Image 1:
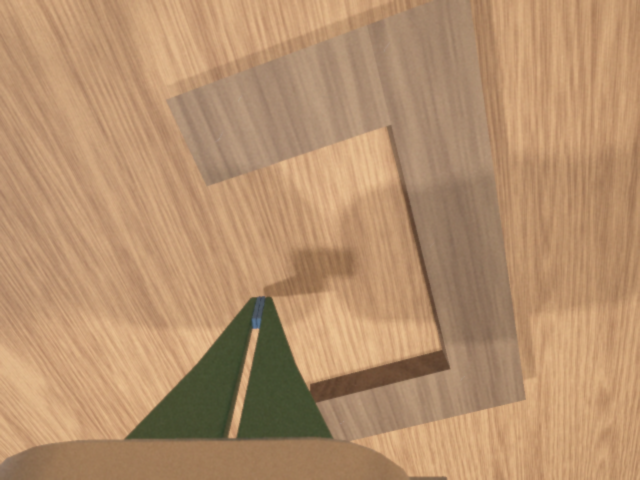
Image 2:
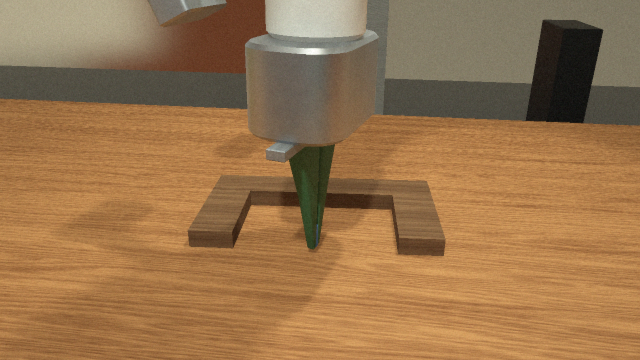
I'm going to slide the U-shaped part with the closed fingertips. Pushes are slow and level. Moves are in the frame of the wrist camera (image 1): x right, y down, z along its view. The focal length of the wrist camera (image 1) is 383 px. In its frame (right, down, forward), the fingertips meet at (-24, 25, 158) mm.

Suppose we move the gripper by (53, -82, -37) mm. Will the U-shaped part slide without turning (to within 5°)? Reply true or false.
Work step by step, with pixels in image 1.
The push goes from (261, 300) to (411, 60).
In image 1, it goes mostly up.
The center of mass is at (406, 262).
The push's line passes left of the center of mass.
Pushing up, left of the center of mass, turns it clockwise.
Answer: false

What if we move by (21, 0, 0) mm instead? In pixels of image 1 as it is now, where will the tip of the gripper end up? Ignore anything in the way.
(311, 300)
